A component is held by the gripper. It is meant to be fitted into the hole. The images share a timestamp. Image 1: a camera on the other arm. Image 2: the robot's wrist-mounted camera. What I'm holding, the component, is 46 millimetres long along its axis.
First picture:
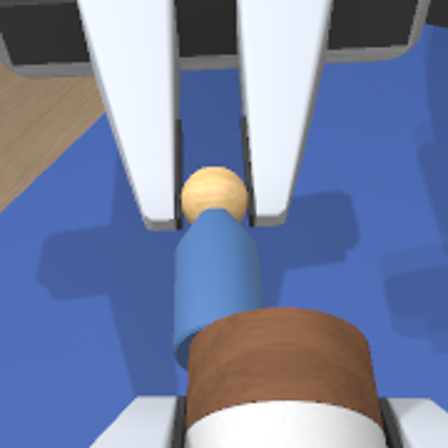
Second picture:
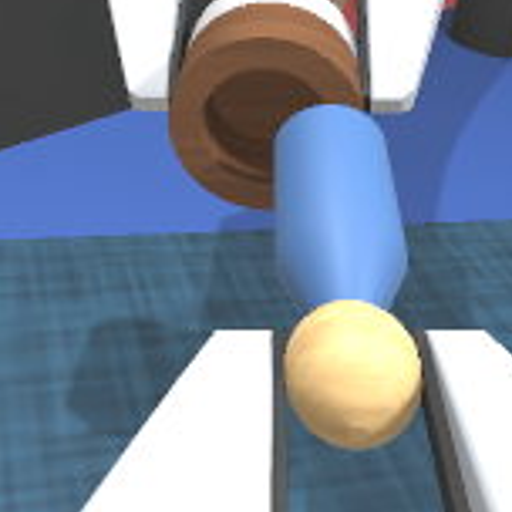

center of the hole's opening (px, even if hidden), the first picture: [278, 355]
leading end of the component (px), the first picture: [221, 354]
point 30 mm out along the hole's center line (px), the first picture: [269, 214]
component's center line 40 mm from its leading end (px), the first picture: [214, 196]
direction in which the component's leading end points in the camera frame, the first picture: [0.01, 0.64, -0.77]
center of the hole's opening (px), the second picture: [265, 127]
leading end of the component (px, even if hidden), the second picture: [329, 148]
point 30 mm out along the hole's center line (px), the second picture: [251, 255]
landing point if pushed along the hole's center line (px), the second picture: [329, 143]
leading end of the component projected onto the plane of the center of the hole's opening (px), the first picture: [221, 362]
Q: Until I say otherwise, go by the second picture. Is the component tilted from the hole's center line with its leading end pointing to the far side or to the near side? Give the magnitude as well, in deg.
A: near side, 6°
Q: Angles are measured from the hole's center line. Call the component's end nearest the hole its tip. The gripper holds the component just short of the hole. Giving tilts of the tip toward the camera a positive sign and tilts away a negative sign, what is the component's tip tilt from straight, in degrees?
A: +6°
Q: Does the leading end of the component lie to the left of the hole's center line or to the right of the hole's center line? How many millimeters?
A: right, 10 mm
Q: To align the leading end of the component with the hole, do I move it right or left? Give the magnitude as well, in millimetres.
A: left, 10 mm
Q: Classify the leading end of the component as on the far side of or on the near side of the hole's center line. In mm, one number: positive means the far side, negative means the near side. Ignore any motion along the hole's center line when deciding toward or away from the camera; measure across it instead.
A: 2
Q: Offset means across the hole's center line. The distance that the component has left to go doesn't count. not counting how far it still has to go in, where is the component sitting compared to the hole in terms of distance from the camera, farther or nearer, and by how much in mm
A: farther, 2 mm
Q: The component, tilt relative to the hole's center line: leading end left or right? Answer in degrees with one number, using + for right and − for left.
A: -3
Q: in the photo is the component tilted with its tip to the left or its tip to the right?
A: left
